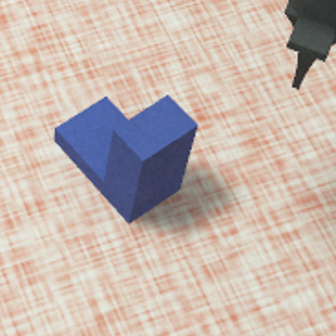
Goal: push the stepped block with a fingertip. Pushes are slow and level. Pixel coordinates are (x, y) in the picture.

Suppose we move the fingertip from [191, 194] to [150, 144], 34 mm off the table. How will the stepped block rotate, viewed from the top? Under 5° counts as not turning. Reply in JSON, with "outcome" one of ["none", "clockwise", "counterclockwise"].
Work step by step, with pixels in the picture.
In the picture, it goes mostly up.
The center of mass is at [135, 156]. Projected to the push's height, it's at [136, 152].
The push's line passes right of the center of mass.
Pushing up, right of the center of mass, turns it counterclockwise.
Answer: {"outcome": "counterclockwise"}
